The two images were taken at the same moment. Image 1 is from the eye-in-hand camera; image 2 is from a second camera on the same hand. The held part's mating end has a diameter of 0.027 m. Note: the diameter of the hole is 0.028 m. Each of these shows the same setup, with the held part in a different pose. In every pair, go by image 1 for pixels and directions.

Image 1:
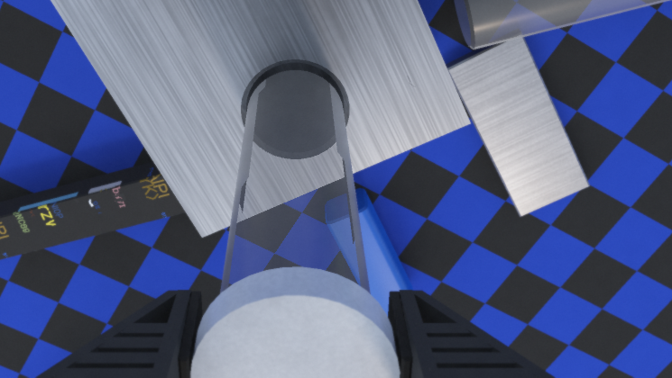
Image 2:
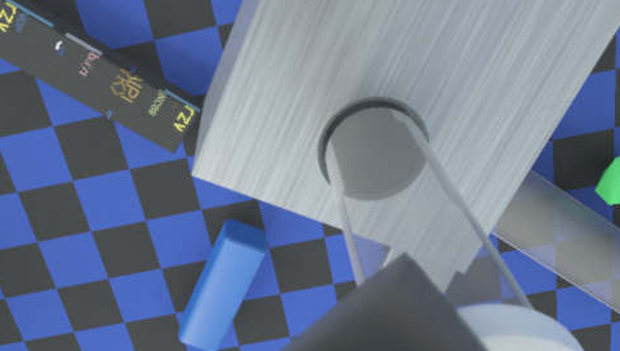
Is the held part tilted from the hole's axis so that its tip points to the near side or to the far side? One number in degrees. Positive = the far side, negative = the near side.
0.0
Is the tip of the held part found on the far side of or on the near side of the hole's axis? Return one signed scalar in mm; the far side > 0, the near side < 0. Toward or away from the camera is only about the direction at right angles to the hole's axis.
0.0
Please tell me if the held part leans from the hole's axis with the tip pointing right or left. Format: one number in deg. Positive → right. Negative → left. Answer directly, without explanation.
0.0
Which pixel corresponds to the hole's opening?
(295, 110)
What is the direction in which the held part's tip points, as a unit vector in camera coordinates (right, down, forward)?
[0.00, -0.41, 0.91]

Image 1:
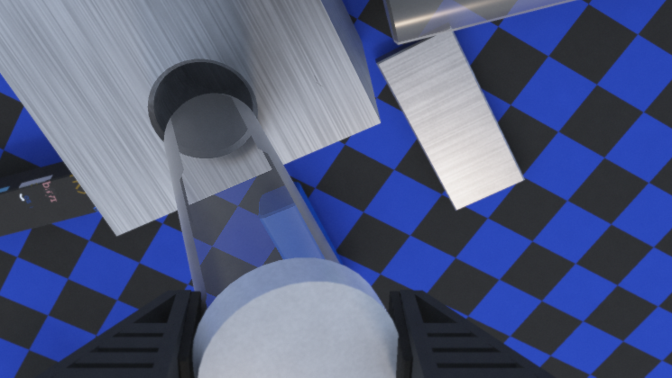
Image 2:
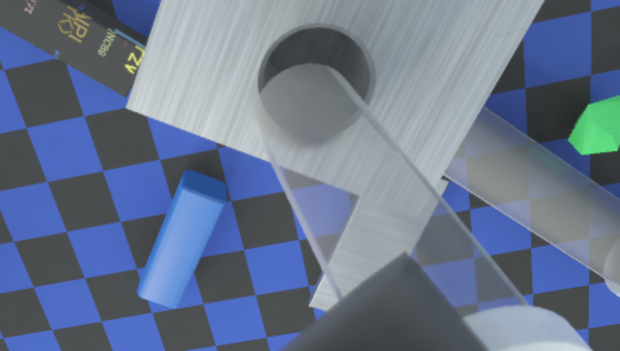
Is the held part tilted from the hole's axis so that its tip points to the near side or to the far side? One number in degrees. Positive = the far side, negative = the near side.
9.2
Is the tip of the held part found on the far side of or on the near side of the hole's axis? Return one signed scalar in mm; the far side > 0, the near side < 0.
6.1
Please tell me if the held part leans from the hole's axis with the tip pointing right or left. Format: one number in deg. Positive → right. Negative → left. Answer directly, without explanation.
-11.6
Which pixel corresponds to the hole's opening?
(202, 110)
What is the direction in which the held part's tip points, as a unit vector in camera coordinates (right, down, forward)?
[-0.23, -0.33, 0.91]

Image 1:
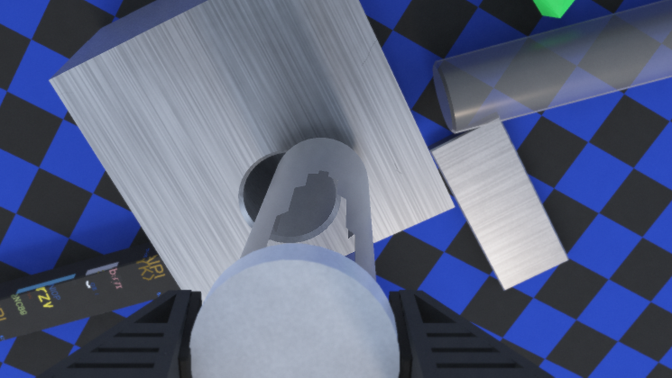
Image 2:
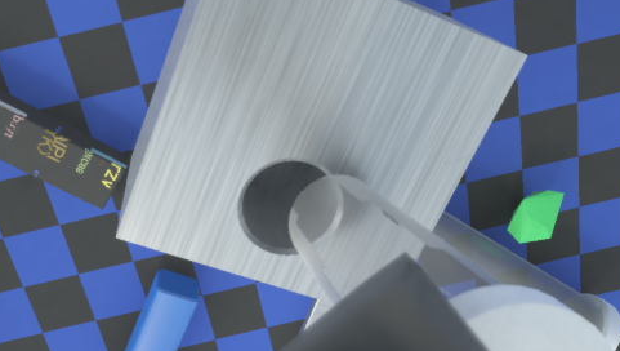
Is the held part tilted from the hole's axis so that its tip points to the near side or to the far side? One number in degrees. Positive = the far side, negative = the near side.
9.3
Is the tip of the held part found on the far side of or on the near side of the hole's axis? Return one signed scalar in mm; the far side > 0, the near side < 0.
-6.8
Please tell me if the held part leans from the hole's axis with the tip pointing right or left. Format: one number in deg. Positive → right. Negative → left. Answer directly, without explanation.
5.1
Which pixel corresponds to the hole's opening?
(289, 197)
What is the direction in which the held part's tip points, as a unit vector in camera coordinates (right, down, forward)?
[0.08, -0.19, 0.98]

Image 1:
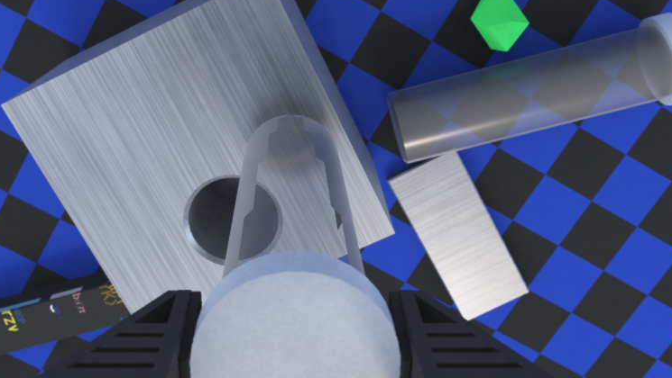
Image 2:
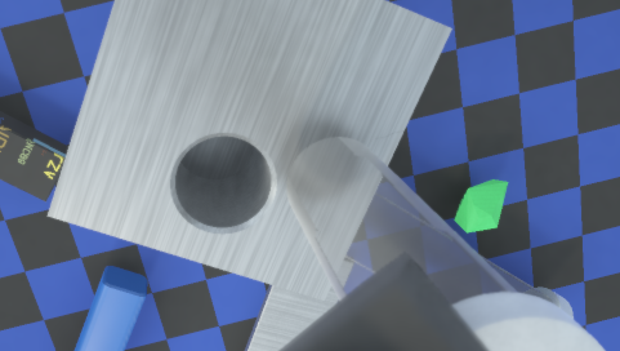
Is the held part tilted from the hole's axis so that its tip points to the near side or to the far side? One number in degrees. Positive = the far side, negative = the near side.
1.2
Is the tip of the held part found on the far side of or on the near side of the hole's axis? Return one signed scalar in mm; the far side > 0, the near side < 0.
-26.0
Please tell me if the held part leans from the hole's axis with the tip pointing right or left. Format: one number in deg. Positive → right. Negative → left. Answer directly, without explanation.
-0.5
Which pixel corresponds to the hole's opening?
(233, 221)
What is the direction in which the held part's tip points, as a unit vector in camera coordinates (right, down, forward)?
[-0.01, -0.26, 0.96]

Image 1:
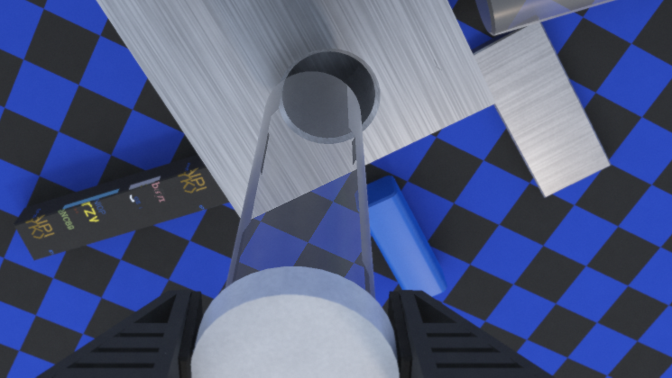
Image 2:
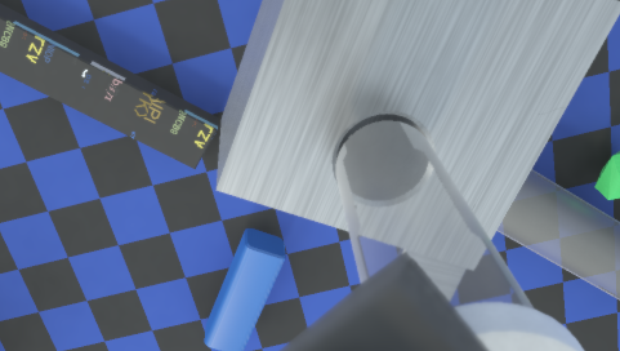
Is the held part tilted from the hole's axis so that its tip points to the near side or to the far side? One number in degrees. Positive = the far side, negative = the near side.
-0.2
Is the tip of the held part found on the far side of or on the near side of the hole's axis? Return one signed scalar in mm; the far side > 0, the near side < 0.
-1.1
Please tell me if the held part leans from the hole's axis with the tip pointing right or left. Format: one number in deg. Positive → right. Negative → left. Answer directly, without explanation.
2.8
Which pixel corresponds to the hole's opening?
(328, 97)
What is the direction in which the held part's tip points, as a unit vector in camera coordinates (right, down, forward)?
[0.05, -0.41, 0.91]
